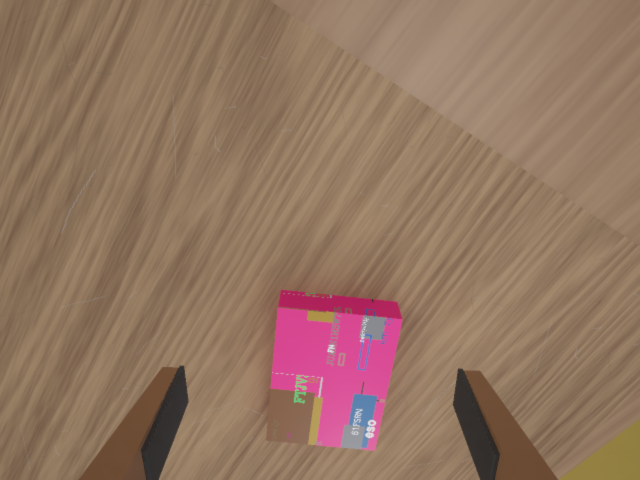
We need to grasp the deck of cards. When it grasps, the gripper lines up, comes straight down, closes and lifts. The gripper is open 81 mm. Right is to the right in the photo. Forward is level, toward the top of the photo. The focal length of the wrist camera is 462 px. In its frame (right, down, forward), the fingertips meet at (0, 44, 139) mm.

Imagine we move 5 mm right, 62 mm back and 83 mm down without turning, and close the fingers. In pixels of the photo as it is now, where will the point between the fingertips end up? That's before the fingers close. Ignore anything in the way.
(331, 374)

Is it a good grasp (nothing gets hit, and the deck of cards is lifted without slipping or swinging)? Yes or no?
Yes

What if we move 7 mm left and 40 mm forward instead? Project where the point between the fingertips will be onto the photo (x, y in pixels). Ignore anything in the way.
(293, 266)

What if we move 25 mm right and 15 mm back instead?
(399, 422)

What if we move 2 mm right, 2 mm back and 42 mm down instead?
(326, 316)
